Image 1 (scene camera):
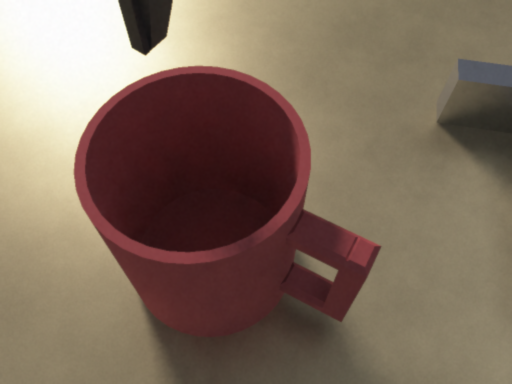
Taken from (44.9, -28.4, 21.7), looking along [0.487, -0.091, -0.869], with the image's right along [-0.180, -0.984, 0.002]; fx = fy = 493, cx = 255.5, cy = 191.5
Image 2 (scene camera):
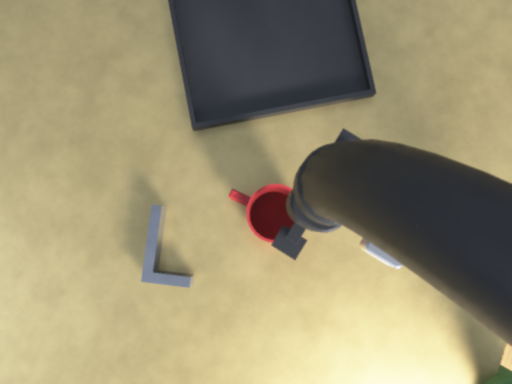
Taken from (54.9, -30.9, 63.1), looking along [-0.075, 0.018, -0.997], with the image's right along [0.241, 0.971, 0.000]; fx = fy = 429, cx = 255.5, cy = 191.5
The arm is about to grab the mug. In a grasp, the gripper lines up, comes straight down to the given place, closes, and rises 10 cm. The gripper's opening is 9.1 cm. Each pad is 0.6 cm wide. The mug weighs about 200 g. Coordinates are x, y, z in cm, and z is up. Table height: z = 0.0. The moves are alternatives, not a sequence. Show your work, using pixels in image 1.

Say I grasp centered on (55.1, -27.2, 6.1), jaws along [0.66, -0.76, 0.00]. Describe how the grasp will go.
Open fingertips: (80, 260) and (250, 97)
Their height above the table: 6.1 cm
Way in: clear.
The fingers overlap it by 2.5 cm from their tips.
Width at the pads: 7.1 cm
Once gripped, the pads press on it about 10° from head-on.
Weight: about 200 g
Center of mass: (219, 227), 2.0 cm horizontally from the middle of where it's gripped
The pads can hold that.
Answer: It's held firmly, and lifts cleanly.

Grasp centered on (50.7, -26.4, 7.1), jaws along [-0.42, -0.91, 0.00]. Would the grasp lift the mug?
Open fingertips: (23, 240) and (301, 310)
Their height above the table: 7.1 cm
Way in: clear.
The fingers overlap it by 1.5 cm from their tips.
They meet a corner or a slope.
That's too steep for friction to hold.
Answer: No

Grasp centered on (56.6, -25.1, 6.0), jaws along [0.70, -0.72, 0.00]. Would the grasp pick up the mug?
Open fingertips: (23, 236) and (190, 76)
Their height above the table: 6.0 cm
Way in: clear.
The fingers overlap it by 2.6 cm from their tips.
They meet a corner or a slope.
That's too steep for friction to hold.
Answer: No
